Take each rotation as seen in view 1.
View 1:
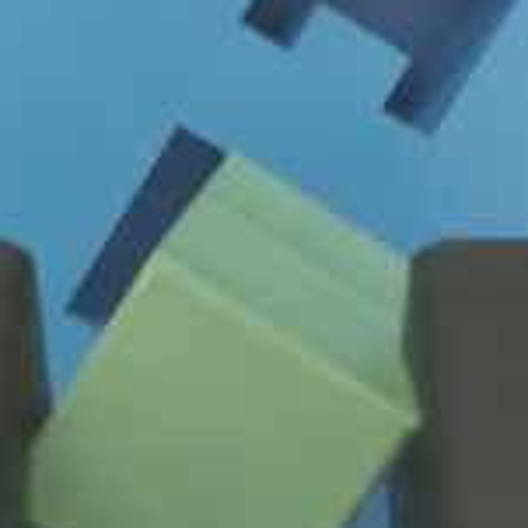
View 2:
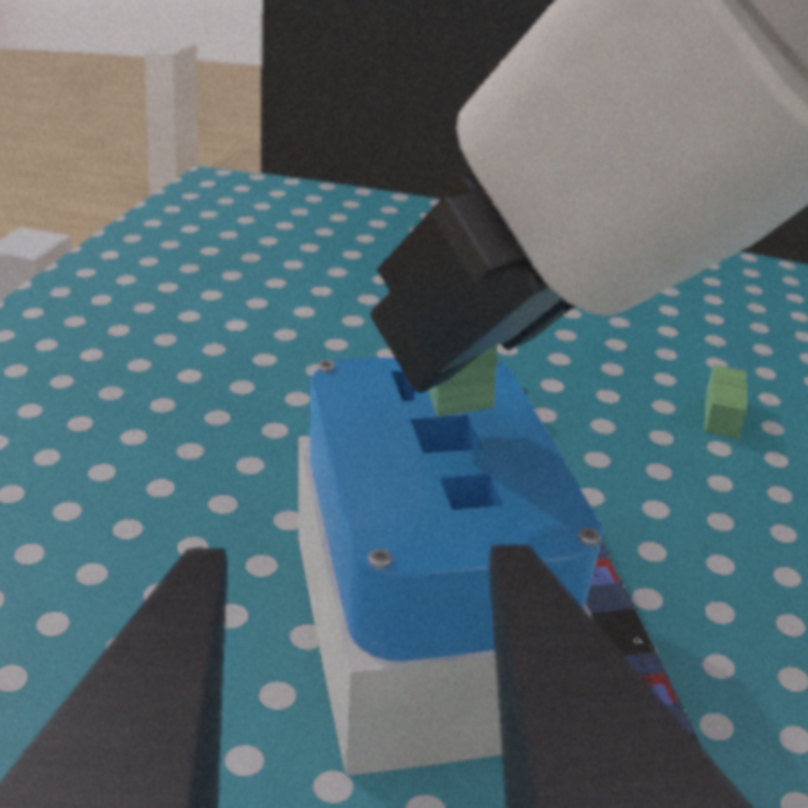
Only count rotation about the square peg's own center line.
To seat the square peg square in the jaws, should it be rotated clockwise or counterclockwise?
Counterclockwise

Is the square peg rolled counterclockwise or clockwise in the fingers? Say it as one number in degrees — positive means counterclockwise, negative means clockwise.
-32

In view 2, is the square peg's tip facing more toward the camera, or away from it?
Away
